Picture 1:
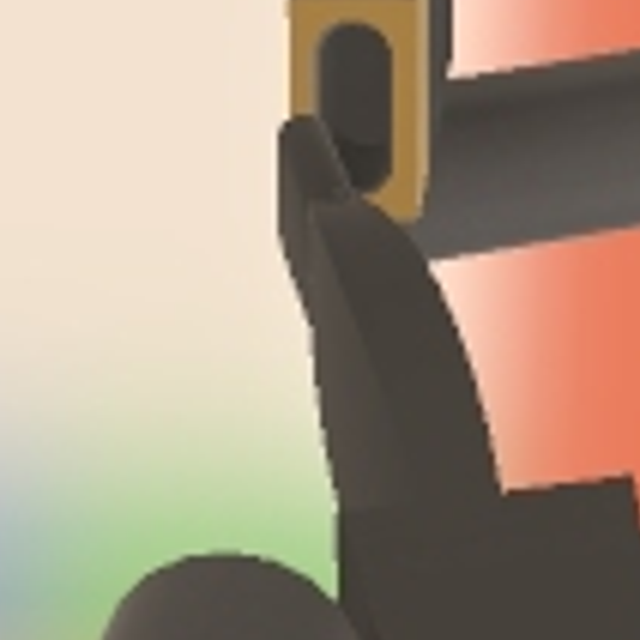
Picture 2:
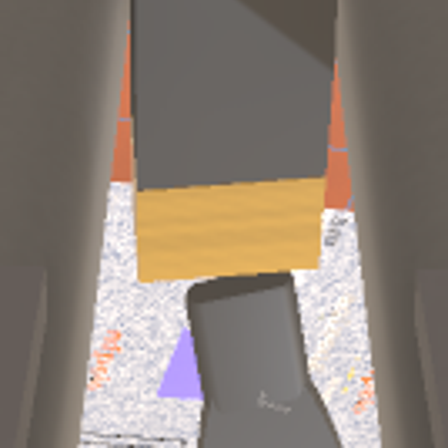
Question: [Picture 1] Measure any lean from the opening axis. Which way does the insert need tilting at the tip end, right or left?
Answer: Right
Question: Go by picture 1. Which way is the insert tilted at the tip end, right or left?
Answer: Left
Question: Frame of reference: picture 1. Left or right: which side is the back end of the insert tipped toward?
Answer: Right
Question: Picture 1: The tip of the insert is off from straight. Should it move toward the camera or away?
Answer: away
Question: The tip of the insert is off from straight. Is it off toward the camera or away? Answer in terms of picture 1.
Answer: toward
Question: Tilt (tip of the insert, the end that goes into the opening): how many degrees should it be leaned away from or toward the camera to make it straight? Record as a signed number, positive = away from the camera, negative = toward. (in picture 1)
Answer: 3°
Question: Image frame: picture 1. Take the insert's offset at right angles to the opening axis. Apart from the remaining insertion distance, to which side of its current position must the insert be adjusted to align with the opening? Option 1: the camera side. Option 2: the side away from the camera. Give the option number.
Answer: 1
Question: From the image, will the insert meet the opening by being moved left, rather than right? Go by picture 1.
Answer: No
